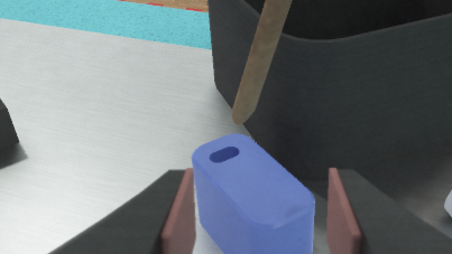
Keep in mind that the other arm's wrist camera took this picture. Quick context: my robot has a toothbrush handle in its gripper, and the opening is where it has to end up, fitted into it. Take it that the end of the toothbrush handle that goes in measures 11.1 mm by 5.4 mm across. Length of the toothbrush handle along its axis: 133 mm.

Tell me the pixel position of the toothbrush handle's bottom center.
(240, 119)
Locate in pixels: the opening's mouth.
(224, 154)
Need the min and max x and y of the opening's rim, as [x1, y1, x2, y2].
[209, 146, 239, 162]
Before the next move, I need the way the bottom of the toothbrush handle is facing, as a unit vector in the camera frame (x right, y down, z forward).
[-0.26, 0.72, 0.64]
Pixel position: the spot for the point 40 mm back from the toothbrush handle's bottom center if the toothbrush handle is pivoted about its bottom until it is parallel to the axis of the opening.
(234, 16)
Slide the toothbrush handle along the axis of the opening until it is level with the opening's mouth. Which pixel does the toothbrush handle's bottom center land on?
(243, 175)
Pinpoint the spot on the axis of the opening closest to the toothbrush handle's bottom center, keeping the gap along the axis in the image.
(220, 100)
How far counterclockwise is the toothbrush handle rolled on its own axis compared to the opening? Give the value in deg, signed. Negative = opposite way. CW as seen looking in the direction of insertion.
24
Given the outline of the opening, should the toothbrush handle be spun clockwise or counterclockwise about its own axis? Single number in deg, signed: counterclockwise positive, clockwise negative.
-24
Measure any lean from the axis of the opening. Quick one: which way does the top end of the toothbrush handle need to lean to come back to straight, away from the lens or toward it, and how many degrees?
Away from the lens, 7°
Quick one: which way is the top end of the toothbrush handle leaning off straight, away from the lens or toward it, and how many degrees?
Toward the lens, 7°
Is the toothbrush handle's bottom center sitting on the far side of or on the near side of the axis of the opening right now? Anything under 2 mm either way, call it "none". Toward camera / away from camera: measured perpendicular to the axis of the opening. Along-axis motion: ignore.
near side
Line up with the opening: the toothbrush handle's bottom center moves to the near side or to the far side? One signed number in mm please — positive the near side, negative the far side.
-14.0
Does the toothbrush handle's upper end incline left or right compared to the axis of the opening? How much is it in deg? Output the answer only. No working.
right, 16°
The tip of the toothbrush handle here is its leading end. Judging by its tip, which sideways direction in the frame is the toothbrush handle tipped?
Left
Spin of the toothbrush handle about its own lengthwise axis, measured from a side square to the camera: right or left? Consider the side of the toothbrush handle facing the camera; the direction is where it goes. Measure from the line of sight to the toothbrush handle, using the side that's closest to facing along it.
left
